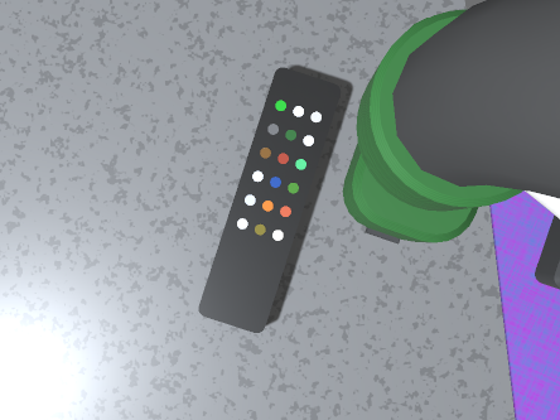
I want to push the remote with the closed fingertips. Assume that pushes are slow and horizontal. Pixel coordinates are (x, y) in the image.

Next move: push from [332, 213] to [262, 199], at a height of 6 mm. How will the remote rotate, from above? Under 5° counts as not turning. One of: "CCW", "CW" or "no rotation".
no rotation
